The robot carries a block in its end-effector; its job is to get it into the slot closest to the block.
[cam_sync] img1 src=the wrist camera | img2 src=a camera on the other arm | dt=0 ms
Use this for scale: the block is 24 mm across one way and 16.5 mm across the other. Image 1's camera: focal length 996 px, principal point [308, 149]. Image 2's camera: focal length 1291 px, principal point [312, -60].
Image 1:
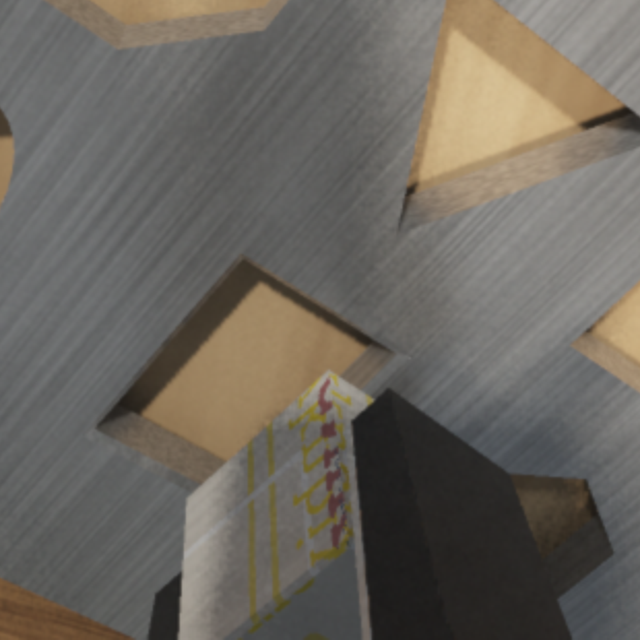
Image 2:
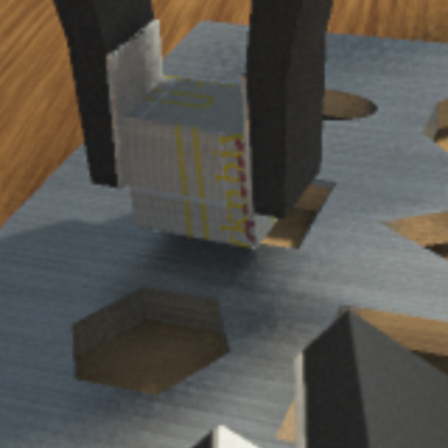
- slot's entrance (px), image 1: [243, 397]
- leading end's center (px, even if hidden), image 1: [311, 466]
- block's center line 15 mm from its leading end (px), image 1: [320, 579]
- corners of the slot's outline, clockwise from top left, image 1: [243, 263], [398, 359], [244, 513], [92, 434]
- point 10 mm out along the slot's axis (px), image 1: [242, 462]
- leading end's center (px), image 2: [215, 213]
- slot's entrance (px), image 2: [241, 203]
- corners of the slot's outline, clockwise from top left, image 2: [193, 165], [331, 183], [295, 245], [147, 223]
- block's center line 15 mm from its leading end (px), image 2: [207, 142]
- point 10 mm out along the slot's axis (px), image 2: [237, 156]
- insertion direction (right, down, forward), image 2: [0.05, 0.94, 0.35]
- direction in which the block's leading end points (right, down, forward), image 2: [0.06, 0.92, 0.37]
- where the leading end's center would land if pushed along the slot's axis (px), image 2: [216, 231]
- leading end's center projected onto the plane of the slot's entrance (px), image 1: [309, 442]
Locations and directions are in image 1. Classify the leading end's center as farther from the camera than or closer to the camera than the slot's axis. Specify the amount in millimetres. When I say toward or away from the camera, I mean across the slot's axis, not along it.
7 mm farther
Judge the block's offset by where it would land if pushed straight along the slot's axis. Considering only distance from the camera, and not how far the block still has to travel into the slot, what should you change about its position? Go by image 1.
Move it closer to the camera
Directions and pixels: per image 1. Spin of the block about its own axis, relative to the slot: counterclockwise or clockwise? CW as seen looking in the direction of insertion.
clockwise
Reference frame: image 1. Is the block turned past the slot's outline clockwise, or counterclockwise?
clockwise
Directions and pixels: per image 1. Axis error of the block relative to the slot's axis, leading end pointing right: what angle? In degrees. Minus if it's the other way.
-1.1
